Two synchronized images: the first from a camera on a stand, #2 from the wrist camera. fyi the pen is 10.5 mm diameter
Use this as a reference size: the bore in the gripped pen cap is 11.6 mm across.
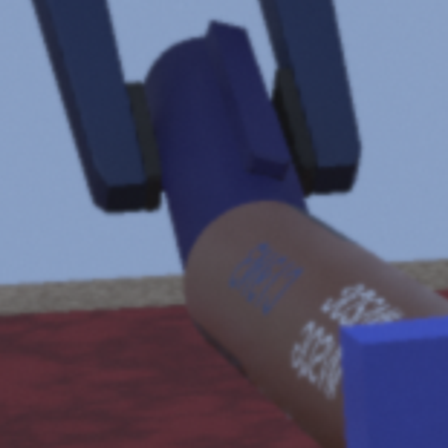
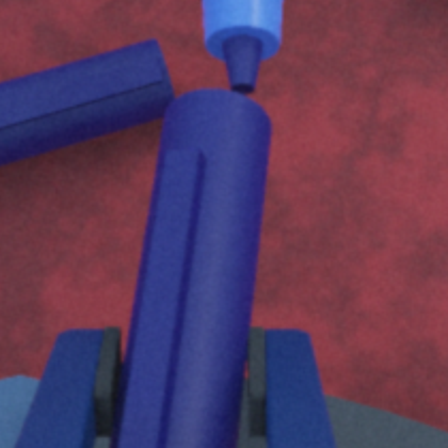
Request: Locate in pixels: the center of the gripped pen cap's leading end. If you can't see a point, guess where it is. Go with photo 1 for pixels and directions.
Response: [257, 279]

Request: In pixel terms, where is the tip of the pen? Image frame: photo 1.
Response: [231, 257]

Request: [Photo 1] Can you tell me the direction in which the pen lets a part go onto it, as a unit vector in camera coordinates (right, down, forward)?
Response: [0.12, 0.10, -0.99]

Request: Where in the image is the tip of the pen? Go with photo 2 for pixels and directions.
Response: [242, 89]

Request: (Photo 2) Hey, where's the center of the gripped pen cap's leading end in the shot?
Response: [218, 123]

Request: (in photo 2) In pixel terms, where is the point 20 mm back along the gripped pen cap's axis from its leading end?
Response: [200, 254]

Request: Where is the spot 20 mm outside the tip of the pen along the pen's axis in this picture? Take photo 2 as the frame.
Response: [243, 239]

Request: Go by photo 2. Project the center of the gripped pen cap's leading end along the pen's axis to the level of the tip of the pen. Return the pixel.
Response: [218, 100]

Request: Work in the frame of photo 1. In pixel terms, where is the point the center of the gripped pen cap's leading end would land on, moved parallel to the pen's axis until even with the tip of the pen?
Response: [264, 284]

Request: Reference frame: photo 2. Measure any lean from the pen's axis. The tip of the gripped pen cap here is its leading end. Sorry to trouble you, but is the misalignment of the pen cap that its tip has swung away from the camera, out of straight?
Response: Yes

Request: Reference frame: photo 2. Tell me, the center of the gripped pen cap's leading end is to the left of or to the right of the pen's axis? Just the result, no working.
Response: Left

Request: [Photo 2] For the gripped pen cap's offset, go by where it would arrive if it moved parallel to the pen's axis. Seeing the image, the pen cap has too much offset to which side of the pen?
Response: The left

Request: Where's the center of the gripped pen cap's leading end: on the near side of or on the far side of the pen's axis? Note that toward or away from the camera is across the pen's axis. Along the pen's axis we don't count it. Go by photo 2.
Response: Far side

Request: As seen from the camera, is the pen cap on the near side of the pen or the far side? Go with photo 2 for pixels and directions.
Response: far

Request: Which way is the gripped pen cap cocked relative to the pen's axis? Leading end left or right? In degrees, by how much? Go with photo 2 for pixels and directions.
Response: 6° right

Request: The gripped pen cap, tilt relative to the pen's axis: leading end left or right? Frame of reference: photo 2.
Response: Right

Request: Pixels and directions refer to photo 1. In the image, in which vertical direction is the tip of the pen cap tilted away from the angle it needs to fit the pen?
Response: Down

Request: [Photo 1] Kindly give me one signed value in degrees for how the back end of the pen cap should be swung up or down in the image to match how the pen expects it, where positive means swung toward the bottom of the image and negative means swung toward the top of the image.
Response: +14°
